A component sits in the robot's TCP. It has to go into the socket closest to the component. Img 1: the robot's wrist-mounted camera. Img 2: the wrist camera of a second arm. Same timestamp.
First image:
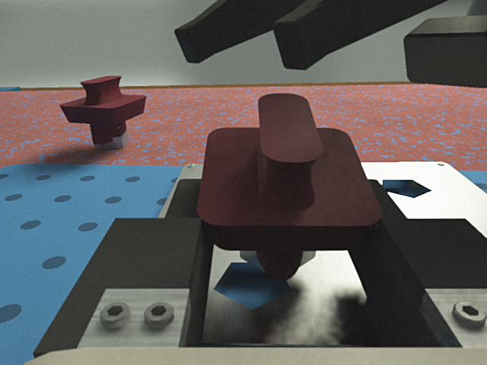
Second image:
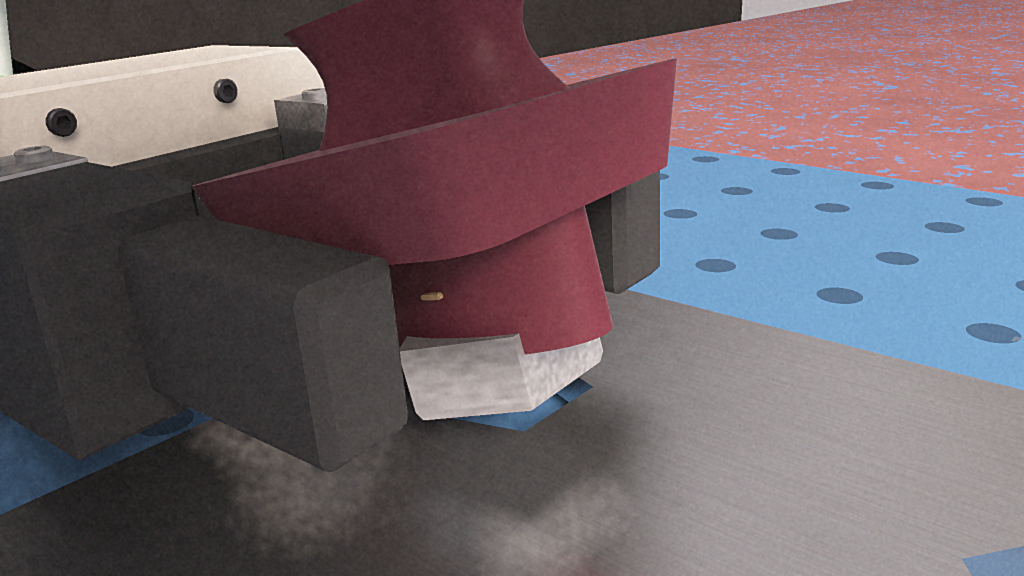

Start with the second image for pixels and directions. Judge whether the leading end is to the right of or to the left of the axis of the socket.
Right
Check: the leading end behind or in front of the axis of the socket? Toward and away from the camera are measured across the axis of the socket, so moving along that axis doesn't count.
In front
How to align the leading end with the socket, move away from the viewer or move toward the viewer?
Away
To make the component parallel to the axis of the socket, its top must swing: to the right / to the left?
Right
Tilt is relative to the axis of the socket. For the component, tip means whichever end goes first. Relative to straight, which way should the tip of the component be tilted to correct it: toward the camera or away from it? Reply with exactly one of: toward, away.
away
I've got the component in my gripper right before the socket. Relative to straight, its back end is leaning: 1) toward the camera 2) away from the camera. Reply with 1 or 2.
2
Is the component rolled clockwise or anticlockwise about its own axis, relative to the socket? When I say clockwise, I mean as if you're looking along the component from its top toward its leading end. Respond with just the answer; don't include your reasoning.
Anticlockwise
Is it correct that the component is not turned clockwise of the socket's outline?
Yes
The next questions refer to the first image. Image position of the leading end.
(276, 250)
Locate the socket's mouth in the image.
(252, 281)
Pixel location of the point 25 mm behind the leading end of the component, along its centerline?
(280, 201)
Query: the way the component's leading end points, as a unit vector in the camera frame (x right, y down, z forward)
[0.00, 0.80, 0.60]
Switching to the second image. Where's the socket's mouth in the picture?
(502, 386)
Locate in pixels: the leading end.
(506, 382)
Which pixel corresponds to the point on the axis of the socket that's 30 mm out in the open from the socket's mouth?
(494, 212)
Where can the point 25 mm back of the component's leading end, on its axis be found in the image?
(462, 220)
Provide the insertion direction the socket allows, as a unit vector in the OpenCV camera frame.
[0.04, 0.93, 0.36]
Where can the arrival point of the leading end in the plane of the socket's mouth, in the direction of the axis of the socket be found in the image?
(508, 426)
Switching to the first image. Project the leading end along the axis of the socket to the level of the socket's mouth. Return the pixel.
(276, 266)
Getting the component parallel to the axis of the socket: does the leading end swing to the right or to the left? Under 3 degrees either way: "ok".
ok
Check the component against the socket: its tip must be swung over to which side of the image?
Right
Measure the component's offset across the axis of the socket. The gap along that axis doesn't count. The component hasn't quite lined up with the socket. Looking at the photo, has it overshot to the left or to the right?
It has overshot to the right.
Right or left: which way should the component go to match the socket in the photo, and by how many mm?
Left, 9.1 mm
